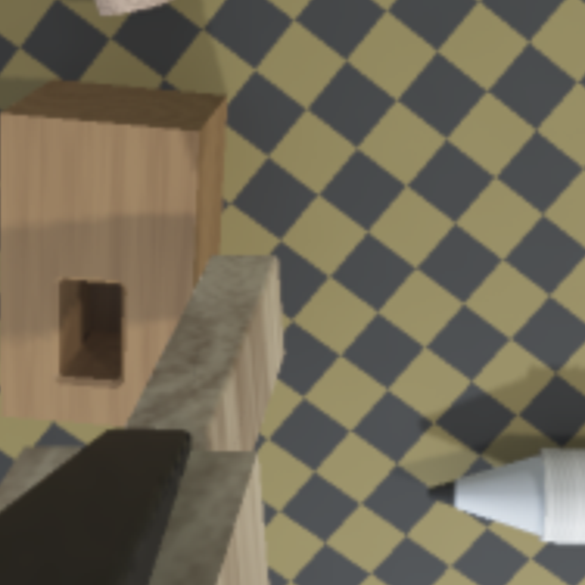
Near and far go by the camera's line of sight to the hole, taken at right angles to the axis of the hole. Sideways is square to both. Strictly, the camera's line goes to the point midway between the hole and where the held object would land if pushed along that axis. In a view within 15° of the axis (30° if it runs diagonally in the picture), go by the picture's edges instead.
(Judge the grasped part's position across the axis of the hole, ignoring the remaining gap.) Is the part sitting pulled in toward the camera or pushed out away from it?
Pulled in toward the camera, 27.6 mm.

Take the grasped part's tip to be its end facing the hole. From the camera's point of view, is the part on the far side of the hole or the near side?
The near side

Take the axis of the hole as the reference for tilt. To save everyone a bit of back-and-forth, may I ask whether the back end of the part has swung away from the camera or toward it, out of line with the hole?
Away

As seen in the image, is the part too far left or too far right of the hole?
Too far right

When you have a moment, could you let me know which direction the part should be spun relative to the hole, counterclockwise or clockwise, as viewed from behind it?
Clockwise

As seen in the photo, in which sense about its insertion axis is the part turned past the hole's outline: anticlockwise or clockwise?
anticlockwise
